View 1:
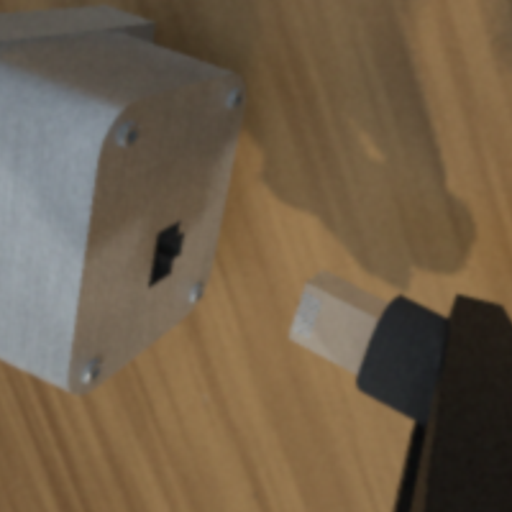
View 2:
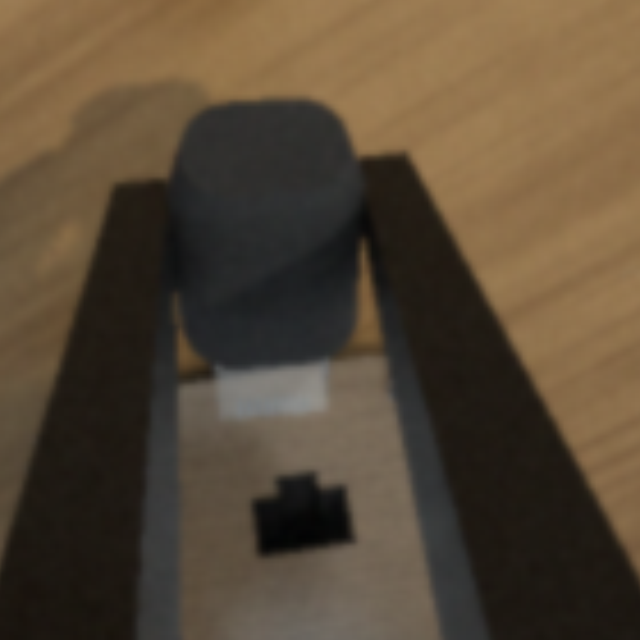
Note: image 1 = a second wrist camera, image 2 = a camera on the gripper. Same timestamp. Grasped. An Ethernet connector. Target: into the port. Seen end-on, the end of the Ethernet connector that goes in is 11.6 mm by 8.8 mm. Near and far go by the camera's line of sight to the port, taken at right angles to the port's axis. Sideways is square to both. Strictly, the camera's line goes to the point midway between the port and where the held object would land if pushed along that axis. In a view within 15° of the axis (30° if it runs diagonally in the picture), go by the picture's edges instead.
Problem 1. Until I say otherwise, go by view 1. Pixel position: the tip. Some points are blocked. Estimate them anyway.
[305, 302]

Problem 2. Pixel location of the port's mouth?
[164, 254]

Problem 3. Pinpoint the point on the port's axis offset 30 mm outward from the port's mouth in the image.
[305, 313]

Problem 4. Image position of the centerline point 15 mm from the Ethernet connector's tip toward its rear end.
[377, 340]

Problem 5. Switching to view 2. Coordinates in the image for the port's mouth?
[302, 520]

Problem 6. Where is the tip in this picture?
[270, 386]

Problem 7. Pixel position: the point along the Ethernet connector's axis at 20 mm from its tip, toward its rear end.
[268, 285]

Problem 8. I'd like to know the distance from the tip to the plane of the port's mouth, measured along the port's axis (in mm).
29.4

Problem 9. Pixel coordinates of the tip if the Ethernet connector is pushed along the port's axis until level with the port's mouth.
[286, 523]

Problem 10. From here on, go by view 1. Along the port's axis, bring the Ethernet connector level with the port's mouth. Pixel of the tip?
[166, 244]

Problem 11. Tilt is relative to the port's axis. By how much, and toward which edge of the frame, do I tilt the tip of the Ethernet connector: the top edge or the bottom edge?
5° toward the bottom edge

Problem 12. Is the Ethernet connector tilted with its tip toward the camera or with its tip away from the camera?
It's tilted 2° with its tip away from the camera.

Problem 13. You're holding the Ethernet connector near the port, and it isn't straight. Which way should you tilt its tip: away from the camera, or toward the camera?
toward

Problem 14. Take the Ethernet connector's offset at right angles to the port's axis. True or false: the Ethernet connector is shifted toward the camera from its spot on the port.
True

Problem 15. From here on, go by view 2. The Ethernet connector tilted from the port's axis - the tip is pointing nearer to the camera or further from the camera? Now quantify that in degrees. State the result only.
4 degrees further

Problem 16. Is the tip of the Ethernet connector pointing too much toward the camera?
No
